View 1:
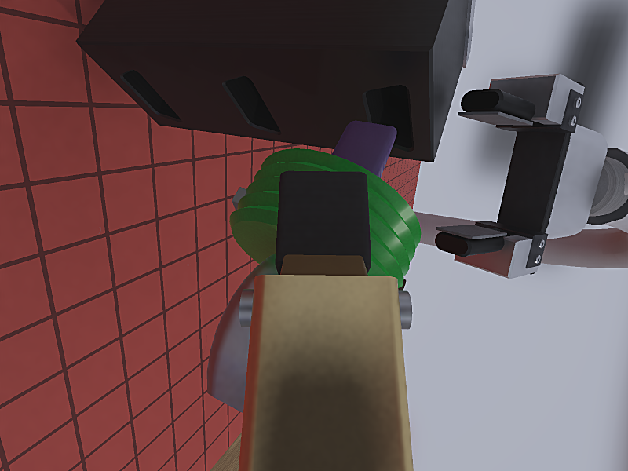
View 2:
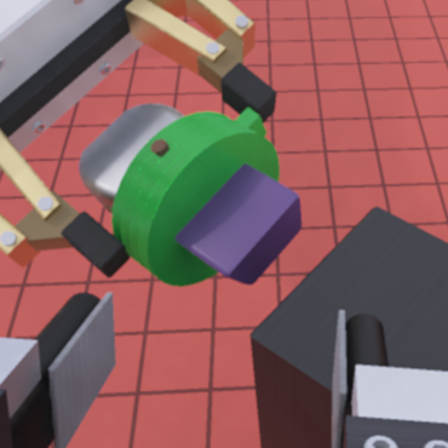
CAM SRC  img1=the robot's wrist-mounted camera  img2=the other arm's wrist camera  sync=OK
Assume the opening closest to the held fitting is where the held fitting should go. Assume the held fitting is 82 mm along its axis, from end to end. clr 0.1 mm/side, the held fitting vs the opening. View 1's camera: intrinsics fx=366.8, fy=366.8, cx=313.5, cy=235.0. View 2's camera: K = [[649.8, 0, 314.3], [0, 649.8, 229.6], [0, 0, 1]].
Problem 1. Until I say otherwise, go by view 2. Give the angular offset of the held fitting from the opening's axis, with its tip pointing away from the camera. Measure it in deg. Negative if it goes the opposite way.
-6

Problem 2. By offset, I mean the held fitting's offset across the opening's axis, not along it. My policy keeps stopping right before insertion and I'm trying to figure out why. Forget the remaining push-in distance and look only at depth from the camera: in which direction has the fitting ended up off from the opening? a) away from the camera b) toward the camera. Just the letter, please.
a

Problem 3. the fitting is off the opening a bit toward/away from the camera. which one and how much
away, 6 mm

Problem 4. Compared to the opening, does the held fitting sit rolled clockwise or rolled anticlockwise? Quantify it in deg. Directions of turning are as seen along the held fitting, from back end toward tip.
Clockwise, 18°

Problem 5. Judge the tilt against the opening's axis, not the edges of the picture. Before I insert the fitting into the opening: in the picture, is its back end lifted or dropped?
Lifted
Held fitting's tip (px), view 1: (366, 152)
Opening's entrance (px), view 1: (389, 120)
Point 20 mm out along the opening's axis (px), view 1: (373, 165)
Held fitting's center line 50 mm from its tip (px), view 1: (298, 288)
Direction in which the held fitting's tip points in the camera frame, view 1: [0.43, -0.84, 0.34]
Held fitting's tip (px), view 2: (271, 246)
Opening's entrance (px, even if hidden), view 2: (307, 307)
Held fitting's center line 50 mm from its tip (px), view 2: (168, 178)
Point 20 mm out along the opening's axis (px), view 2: (253, 274)
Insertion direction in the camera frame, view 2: [0.80, 0.45, -0.39]
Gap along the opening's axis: 23 mm
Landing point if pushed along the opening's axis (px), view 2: (331, 281)
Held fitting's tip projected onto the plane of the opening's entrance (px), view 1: (386, 98)

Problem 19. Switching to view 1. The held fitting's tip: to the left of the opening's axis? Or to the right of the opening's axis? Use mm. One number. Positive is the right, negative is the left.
-4

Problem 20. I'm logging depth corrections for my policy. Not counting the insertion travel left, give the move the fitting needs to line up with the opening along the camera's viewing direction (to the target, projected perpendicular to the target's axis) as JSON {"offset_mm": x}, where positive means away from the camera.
{"offset_mm": 11}

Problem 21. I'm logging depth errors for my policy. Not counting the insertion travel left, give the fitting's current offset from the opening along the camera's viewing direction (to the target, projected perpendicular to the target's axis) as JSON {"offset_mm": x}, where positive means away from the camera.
{"offset_mm": -11}
